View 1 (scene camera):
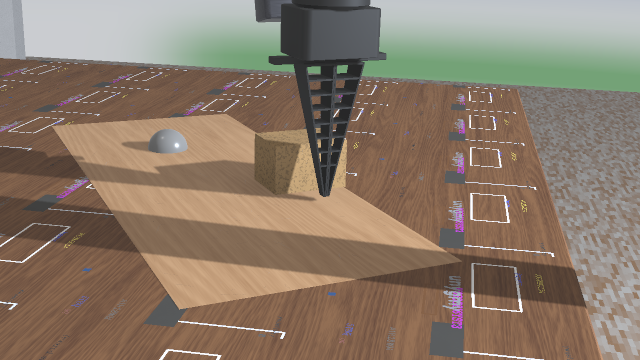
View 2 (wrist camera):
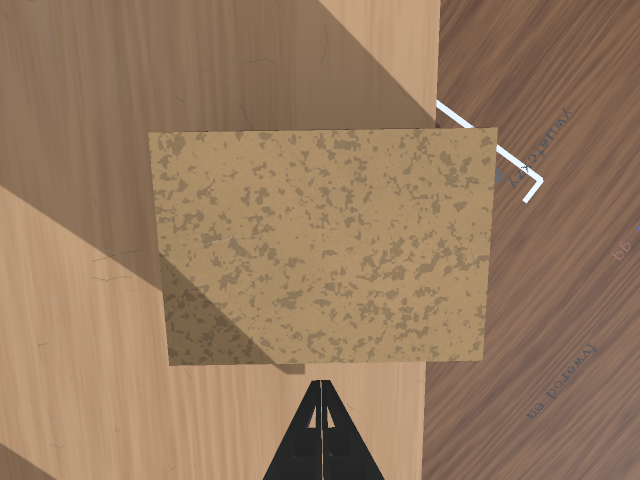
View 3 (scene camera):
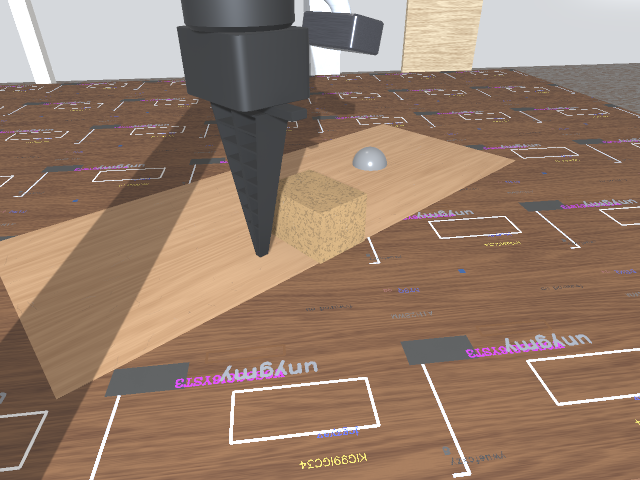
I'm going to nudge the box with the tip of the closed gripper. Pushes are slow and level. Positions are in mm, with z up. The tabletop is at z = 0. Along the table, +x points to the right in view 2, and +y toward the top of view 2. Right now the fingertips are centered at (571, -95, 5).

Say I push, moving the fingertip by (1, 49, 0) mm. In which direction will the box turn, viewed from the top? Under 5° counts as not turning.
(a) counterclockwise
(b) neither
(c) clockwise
b

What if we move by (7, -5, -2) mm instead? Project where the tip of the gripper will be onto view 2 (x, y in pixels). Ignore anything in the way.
(340, 402)

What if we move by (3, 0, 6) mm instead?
(331, 400)

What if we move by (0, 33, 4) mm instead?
(320, 300)
